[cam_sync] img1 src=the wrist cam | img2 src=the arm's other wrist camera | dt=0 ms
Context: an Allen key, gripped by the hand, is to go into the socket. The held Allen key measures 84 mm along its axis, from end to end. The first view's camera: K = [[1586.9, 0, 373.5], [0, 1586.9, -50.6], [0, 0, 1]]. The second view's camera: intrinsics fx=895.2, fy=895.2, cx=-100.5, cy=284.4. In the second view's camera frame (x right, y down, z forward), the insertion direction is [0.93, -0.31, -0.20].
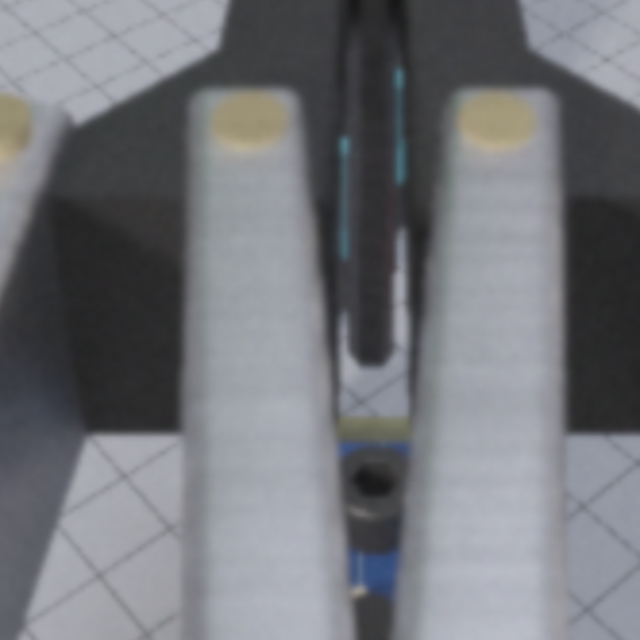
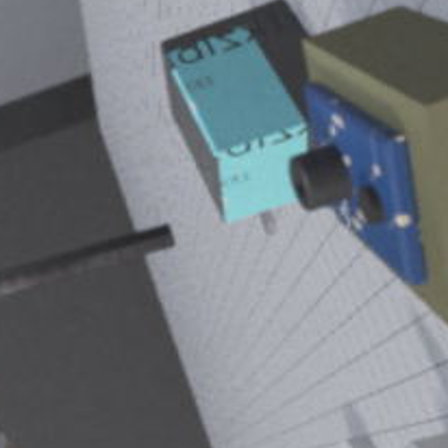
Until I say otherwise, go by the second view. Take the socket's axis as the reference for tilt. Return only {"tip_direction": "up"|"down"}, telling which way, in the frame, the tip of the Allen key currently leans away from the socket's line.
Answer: {"tip_direction": "down"}
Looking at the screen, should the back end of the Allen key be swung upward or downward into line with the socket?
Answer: downward
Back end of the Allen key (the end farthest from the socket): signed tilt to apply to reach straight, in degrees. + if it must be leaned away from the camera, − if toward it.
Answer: -3.5°
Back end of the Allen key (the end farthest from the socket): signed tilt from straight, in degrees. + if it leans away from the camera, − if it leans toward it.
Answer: 3.5°
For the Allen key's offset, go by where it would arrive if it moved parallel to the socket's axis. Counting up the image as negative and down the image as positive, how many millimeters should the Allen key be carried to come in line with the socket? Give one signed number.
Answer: -1.5 mm
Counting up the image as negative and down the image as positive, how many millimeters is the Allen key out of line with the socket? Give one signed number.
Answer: +1.5 mm
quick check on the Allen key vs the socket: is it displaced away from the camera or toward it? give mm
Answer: toward the camera, 2.0 mm
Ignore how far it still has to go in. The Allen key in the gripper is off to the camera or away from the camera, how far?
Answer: To the camera, 2.0 mm.
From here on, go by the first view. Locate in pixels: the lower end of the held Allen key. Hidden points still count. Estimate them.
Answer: [371, 355]
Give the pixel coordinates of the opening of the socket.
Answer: [375, 478]
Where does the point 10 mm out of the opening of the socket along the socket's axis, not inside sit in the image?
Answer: [375, 415]
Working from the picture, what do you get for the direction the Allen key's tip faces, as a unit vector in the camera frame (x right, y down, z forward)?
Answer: [-0.01, 0.88, 0.48]
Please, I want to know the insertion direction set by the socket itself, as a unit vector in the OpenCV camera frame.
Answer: [0.00, 0.84, 0.54]
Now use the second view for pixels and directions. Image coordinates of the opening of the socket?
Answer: [298, 184]
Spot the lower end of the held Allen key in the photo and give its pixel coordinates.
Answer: [172, 234]
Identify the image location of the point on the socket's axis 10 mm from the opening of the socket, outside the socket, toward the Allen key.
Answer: [237, 204]
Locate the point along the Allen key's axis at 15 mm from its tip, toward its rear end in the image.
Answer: [84, 259]
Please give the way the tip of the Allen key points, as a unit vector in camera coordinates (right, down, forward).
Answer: [0.93, -0.27, -0.26]
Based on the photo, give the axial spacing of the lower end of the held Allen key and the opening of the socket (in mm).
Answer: 21.5
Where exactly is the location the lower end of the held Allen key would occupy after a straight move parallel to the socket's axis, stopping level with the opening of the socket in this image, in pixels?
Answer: [304, 192]
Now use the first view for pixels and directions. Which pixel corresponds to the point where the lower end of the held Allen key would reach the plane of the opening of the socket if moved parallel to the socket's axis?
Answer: [371, 497]
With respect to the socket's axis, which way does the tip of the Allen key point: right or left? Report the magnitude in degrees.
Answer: 0.2 degrees left
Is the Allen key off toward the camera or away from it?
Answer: toward
